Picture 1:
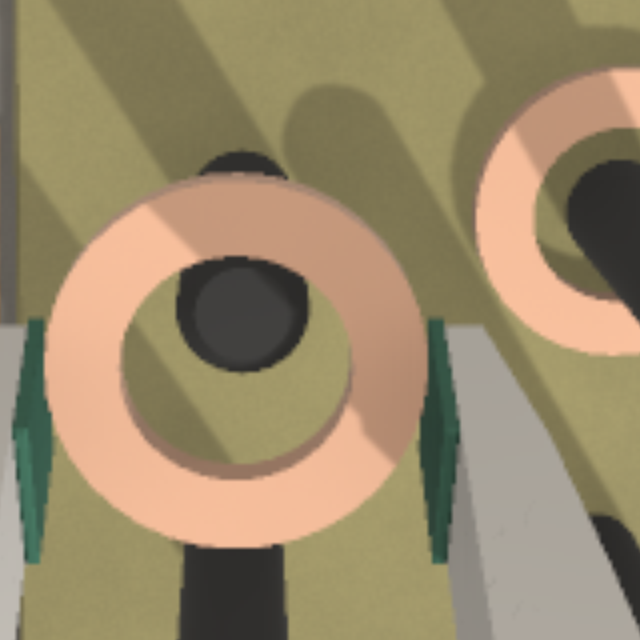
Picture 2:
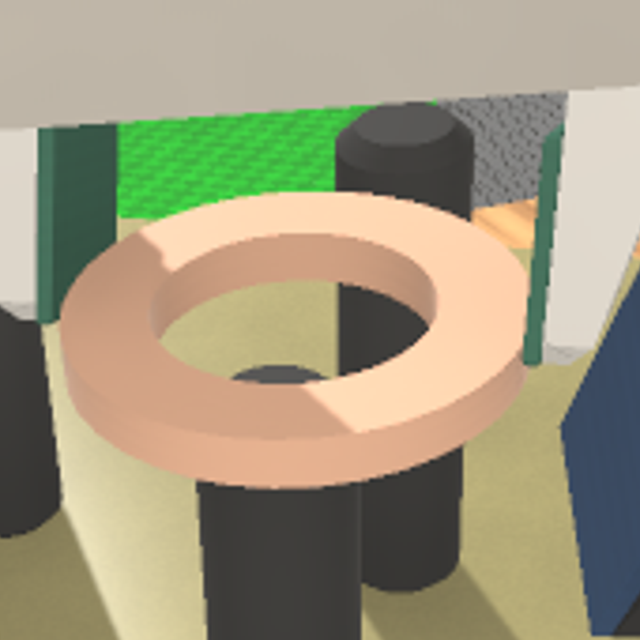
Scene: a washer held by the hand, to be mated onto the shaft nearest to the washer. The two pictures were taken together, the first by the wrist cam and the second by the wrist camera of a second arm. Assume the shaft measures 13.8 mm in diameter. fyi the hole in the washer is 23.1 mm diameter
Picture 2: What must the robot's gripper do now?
Move the washer 4 mm toward the viewer. Then push it straight on.
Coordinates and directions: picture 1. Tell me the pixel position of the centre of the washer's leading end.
(236, 356)
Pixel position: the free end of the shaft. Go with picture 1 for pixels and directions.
(242, 314)
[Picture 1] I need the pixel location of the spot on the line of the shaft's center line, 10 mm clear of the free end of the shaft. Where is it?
(242, 342)
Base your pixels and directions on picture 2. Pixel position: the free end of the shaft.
(275, 397)
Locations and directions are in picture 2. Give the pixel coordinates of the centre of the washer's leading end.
(293, 353)
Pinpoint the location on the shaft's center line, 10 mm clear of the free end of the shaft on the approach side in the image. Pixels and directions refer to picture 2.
(270, 291)
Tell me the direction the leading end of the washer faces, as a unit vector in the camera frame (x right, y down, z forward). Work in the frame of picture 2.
[0.12, 0.77, 0.63]
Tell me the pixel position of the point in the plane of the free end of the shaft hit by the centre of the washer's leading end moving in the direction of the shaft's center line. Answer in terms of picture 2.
(294, 372)
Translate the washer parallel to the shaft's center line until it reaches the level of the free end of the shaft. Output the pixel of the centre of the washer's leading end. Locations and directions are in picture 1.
(236, 351)
